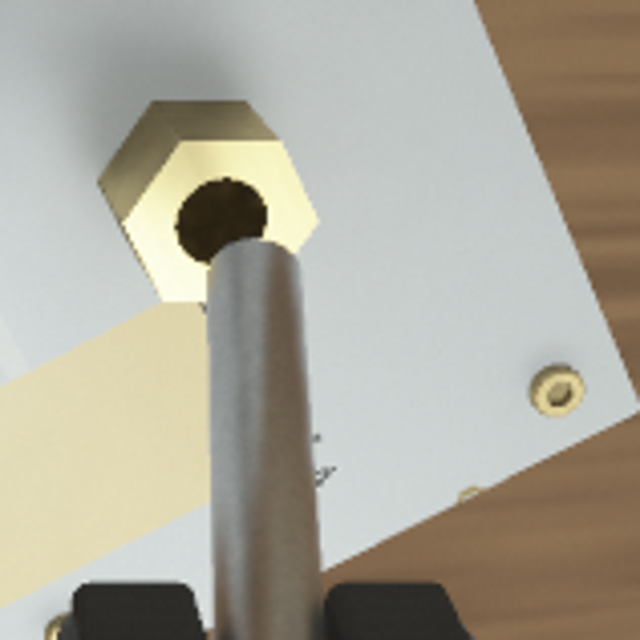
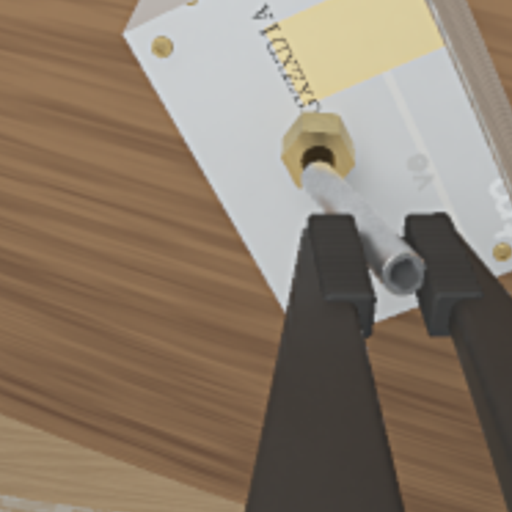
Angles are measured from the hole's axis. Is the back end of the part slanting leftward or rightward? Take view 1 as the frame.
It slants leftward.
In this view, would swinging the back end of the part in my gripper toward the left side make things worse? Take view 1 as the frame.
Yes
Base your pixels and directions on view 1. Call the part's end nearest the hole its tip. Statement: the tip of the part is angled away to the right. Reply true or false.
true
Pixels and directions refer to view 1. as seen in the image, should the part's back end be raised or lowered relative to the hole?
it should be raised.
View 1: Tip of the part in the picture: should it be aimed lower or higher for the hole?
lower
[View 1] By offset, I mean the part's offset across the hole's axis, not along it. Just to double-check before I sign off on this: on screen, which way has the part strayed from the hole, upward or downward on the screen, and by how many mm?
Downward, 0.8 mm
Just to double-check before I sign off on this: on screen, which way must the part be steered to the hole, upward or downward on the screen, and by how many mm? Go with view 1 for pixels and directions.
Upward, 0.8 mm
